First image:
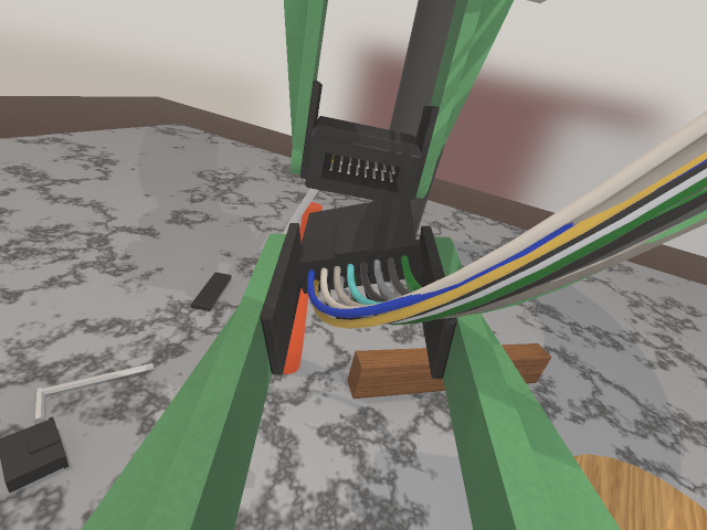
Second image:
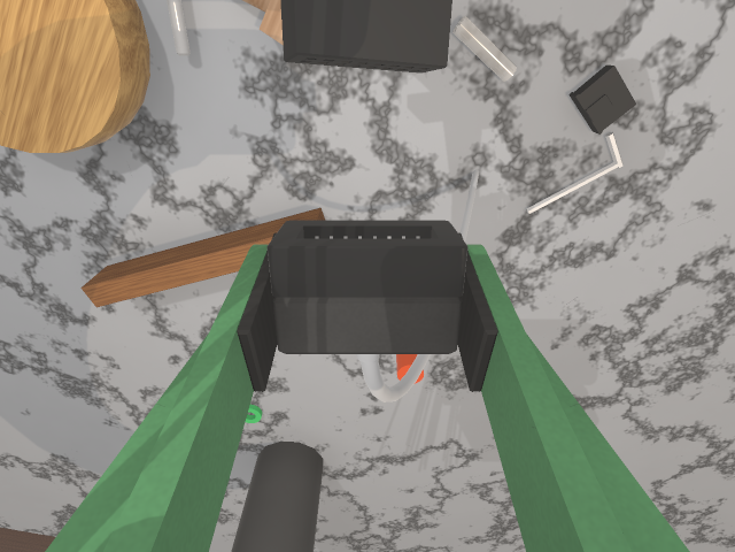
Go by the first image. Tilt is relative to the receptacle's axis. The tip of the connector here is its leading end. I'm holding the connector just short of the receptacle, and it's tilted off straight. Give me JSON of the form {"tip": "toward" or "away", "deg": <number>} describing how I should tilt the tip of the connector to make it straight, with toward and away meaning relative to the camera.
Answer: {"tip": "away", "deg": 2}

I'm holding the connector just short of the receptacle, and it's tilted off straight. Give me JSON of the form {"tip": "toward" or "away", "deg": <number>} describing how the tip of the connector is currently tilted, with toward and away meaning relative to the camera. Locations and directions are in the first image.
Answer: {"tip": "toward", "deg": 2}

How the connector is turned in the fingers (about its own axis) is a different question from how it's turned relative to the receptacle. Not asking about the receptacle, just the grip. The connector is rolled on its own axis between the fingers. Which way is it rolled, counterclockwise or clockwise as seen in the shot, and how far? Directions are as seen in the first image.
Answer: Counterclockwise, 13°

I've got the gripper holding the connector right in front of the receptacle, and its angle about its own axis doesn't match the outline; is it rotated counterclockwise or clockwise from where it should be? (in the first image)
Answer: It's rotated 24° counterclockwise from where it should be.
